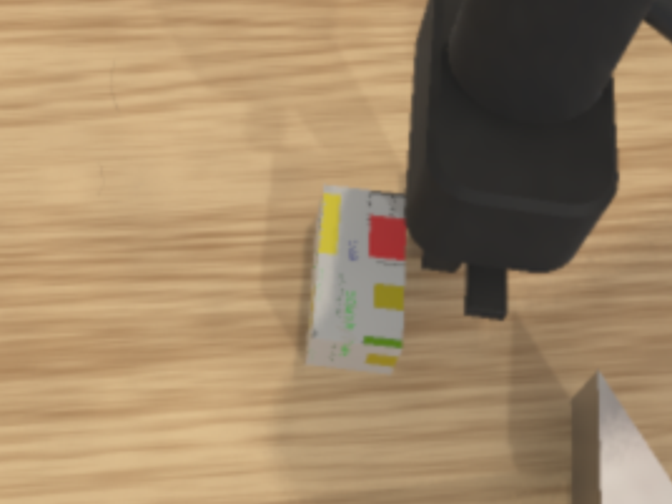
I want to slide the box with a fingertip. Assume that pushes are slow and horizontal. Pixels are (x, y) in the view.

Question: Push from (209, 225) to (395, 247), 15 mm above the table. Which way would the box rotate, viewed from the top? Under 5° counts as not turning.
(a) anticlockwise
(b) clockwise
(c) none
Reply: b
